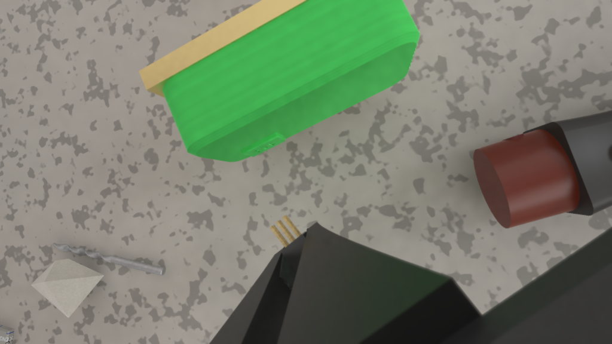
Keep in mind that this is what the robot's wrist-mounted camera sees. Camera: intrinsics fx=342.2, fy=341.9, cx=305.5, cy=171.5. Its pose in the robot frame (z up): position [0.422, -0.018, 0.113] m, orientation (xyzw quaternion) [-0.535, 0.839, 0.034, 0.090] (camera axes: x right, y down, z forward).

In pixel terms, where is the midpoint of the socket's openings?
(265, 147)
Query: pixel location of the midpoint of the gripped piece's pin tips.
(278, 221)
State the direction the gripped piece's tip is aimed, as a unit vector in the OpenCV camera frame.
[-0.63, -0.77, 0.13]
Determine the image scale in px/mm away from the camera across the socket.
0.7
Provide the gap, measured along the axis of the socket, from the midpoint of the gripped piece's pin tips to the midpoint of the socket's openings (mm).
22.3
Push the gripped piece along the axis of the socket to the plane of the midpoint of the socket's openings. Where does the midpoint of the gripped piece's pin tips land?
(250, 156)
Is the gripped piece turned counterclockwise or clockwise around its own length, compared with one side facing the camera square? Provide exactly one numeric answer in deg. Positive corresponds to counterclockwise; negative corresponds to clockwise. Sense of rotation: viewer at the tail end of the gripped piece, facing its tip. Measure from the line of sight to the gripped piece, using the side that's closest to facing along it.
16
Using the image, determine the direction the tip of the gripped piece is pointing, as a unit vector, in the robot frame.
[0.97, 0.25, 0.02]
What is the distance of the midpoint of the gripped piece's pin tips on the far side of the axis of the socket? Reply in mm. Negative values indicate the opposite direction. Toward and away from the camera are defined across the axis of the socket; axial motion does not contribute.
3.6
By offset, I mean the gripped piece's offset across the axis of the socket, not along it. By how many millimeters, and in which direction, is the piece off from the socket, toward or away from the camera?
3.6 mm away from the camera
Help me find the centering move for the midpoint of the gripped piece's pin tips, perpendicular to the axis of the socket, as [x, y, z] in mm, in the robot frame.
[0.0, -6.2, 2.0]
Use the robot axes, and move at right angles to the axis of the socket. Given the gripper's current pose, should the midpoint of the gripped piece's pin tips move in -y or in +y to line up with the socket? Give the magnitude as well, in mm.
6.2 mm -y
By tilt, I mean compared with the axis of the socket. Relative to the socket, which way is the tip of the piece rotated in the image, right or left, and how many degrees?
Left, 14 degrees
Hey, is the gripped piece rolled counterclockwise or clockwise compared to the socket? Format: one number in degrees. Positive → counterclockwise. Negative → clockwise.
0
